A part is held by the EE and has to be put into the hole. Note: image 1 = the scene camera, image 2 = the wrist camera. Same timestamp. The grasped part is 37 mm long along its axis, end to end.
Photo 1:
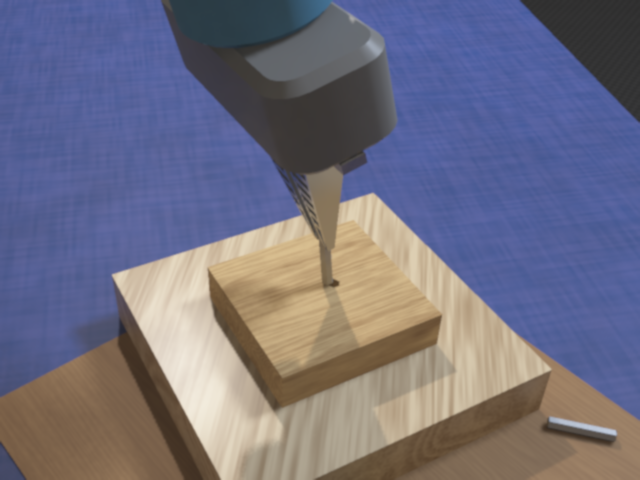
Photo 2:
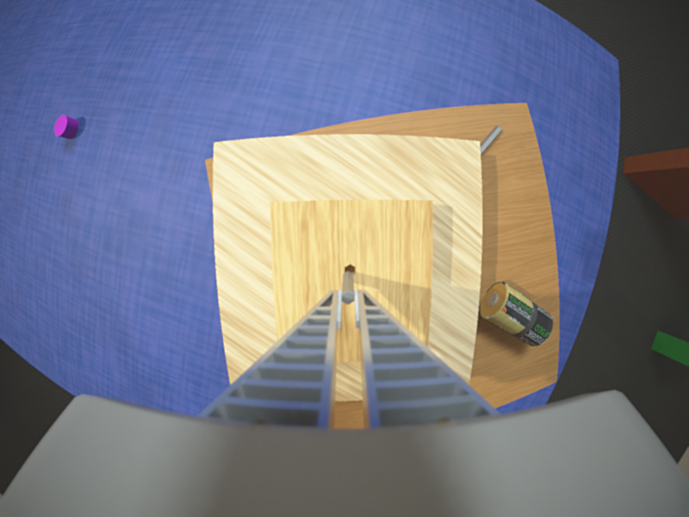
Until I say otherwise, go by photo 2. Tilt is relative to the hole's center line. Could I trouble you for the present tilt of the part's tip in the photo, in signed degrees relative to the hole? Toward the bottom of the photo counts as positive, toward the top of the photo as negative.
-5°
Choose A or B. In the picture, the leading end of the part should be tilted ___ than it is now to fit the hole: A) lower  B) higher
A
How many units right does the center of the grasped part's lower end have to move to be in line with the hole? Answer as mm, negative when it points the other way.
1
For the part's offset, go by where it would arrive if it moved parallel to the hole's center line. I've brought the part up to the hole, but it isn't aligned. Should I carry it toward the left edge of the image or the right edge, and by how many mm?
The right edge, 1 mm
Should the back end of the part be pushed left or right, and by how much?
Right, 2°
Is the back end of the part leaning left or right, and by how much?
Left, 2°
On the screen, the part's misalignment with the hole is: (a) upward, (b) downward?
(b) downward
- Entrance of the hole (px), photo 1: (333, 283)
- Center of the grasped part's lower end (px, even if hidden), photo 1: (327, 281)
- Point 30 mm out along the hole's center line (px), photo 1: (336, 242)
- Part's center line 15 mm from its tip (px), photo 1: (326, 261)
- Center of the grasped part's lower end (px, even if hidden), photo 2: (348, 276)
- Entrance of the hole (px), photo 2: (350, 270)
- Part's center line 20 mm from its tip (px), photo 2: (348, 287)
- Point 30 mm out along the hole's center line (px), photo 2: (353, 280)
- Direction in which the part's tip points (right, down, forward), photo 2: [0.01, -0.20, 0.98]
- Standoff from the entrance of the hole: 2 mm
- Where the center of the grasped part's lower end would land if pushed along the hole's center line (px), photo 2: (347, 276)
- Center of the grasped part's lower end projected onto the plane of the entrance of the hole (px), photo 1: (327, 283)
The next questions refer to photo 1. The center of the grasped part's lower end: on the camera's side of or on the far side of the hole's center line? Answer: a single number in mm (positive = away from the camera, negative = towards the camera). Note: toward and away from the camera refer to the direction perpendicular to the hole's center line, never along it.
-1
